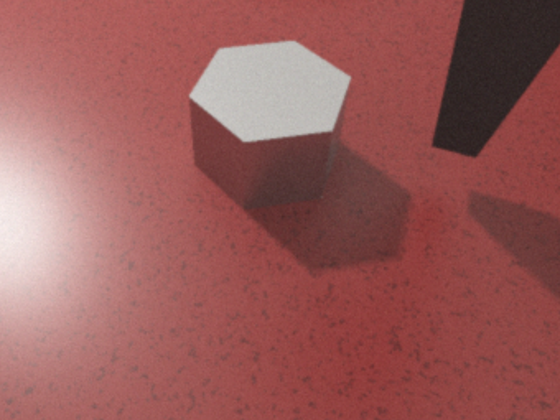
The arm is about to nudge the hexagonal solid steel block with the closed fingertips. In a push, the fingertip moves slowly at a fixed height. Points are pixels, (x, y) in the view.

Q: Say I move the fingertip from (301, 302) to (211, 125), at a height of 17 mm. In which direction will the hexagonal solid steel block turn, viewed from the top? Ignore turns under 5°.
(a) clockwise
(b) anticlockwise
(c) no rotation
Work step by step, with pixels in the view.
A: In the view, it goes mostly up.
The center of mass is at (269, 122).
The push's line passes left of the center of mass.
Pushing up, left of the center of mass, turns it clockwise.
Answer: a
